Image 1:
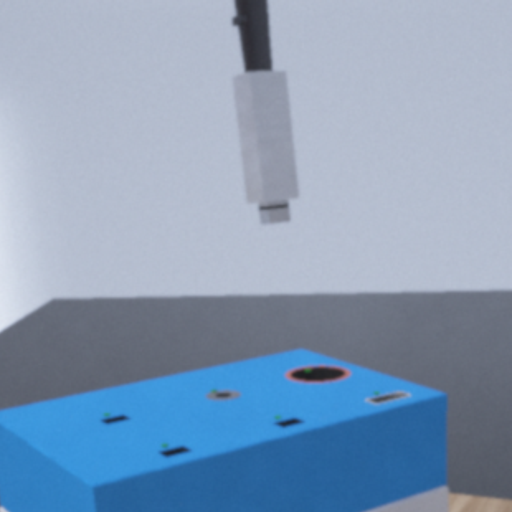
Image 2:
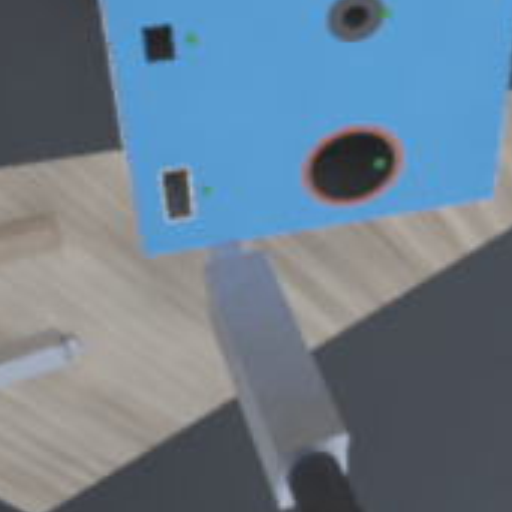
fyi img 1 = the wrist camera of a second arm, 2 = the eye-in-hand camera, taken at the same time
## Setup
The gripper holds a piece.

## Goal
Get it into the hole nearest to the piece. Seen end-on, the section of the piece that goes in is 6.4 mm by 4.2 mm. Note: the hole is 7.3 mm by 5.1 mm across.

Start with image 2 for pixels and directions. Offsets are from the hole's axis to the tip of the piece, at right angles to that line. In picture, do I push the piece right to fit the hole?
No
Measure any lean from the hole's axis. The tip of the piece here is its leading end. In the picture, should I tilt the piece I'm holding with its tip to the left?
No
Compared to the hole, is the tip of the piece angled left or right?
Left.
